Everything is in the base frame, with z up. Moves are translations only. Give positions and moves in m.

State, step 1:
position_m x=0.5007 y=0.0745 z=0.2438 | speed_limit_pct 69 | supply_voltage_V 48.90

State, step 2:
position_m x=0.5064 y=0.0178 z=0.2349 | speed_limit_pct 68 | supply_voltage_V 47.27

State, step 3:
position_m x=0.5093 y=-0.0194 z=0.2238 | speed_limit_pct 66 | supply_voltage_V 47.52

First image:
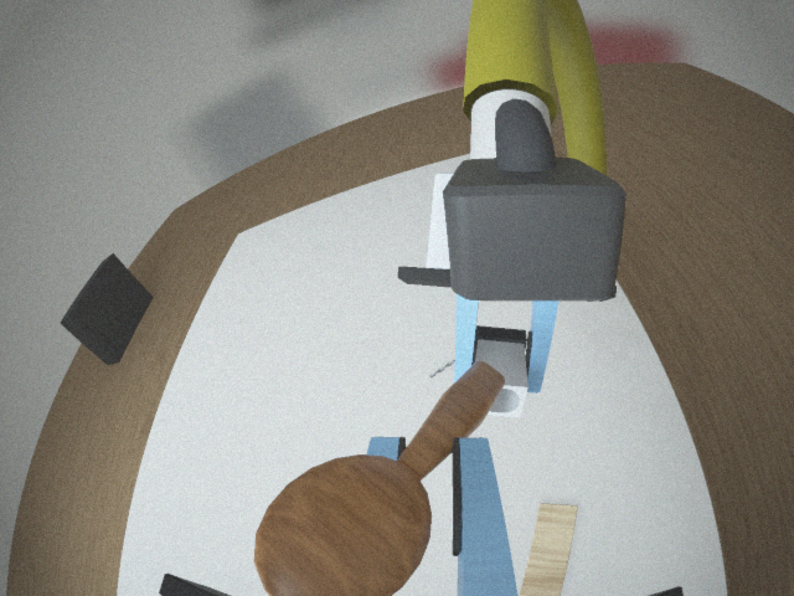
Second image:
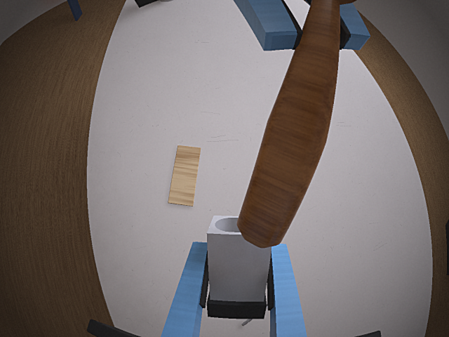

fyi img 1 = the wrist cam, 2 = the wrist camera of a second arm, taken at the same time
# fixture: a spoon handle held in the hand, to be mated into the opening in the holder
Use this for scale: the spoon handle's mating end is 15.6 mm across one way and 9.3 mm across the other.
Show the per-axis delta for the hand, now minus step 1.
x=0.0086 y=-0.0939 z=-0.0200
